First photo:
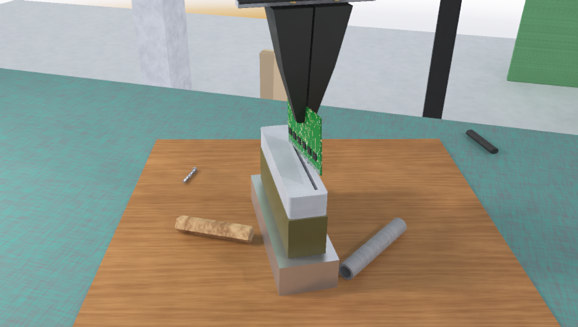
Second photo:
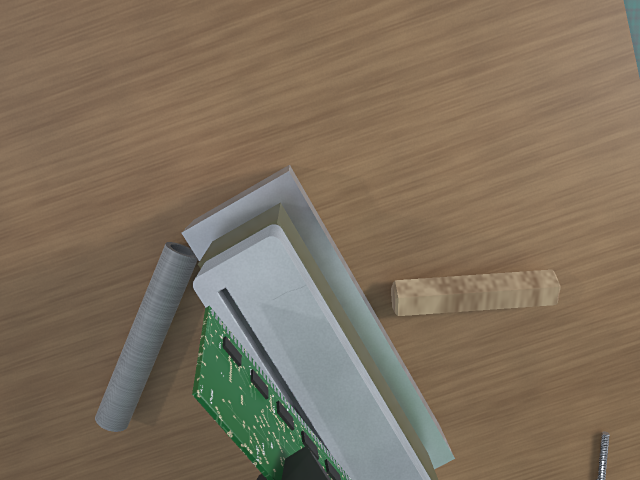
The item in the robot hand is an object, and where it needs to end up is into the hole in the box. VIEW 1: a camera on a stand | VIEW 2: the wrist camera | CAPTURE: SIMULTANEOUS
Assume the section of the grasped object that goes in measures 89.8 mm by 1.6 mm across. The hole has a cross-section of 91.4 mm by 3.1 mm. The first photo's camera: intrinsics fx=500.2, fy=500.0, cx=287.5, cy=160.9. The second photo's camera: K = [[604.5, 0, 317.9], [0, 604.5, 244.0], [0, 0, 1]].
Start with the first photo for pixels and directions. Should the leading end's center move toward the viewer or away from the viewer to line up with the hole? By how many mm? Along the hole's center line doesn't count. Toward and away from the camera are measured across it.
2 mm away
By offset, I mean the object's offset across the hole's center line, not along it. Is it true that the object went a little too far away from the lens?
No
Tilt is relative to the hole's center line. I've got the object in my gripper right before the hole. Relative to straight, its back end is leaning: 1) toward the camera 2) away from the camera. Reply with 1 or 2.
2
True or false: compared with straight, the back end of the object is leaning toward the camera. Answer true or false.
false
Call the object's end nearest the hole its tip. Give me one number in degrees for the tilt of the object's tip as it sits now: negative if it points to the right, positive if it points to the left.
-3°
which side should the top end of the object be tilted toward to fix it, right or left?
right
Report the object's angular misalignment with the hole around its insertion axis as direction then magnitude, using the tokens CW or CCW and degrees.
CCW 4
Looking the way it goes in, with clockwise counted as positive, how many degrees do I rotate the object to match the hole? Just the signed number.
+4
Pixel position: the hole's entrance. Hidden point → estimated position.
(303, 163)
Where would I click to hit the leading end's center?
(304, 156)
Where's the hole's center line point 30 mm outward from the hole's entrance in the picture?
(304, 133)
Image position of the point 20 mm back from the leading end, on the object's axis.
(303, 136)
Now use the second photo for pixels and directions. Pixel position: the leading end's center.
(288, 405)
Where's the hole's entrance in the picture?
(290, 398)
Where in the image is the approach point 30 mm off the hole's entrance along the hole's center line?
(289, 445)
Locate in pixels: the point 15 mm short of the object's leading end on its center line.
(291, 432)
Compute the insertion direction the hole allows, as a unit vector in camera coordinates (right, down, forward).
[-0.04, -0.21, 0.98]
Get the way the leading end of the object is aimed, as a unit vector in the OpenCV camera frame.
[-0.11, -0.31, 0.94]
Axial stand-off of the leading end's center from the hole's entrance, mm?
7 mm
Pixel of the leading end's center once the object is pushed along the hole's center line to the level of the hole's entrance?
(288, 395)
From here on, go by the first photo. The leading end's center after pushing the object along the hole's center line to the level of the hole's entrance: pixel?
(303, 164)
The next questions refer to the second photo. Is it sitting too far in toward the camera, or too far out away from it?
Too far in toward the camera
